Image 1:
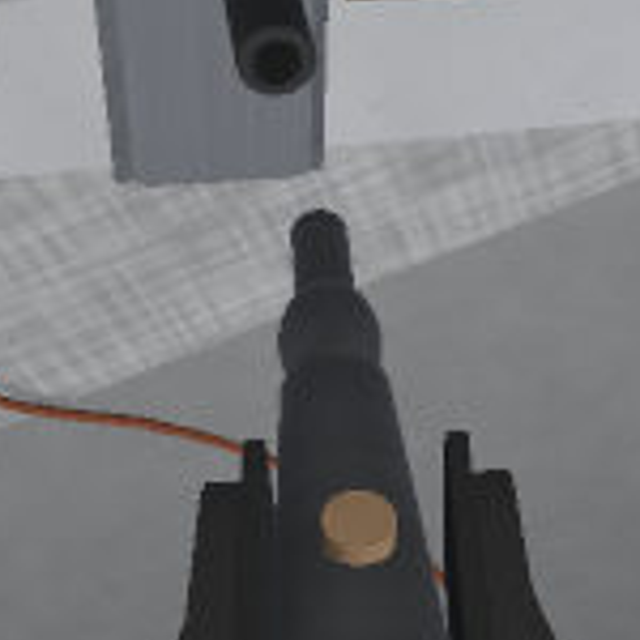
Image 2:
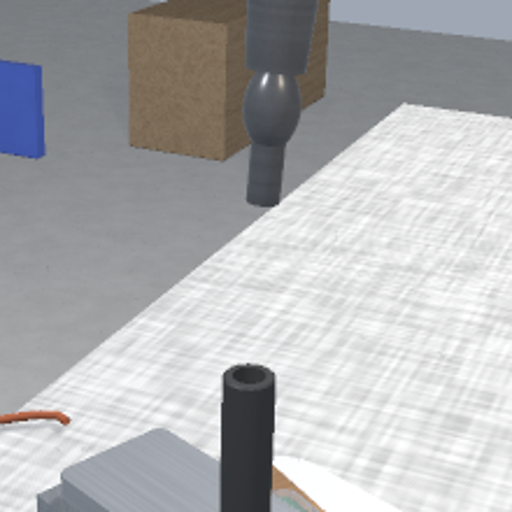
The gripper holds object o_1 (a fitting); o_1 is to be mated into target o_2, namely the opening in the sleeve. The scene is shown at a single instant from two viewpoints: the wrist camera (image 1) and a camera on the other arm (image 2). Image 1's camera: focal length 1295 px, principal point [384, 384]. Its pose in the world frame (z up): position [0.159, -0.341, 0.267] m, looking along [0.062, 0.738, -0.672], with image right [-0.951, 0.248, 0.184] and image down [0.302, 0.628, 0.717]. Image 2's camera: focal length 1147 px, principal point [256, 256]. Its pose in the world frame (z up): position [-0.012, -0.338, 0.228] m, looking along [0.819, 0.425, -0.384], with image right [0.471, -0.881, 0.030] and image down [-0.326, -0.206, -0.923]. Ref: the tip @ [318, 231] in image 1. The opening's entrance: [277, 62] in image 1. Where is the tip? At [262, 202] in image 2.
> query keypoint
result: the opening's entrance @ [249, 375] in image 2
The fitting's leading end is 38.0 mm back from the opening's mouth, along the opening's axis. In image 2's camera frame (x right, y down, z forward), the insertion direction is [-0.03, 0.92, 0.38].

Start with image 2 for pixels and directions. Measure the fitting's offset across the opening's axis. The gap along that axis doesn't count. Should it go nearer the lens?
No
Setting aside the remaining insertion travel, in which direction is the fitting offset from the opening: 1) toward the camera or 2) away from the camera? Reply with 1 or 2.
1
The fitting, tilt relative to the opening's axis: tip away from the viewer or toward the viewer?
toward
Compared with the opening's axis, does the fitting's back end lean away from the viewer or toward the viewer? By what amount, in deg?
3° away
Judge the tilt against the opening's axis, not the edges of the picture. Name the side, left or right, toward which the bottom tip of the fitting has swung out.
left
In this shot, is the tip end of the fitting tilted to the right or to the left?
It's tilted to the left.
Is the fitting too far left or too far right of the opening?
right
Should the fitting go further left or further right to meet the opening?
left
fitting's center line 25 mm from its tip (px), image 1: [334, 390]
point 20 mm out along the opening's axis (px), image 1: [297, 151]
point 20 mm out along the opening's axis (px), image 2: [252, 285]
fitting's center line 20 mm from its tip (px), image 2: [272, 98]
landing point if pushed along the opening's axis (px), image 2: [256, 378]
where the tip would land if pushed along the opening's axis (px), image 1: [276, 49]
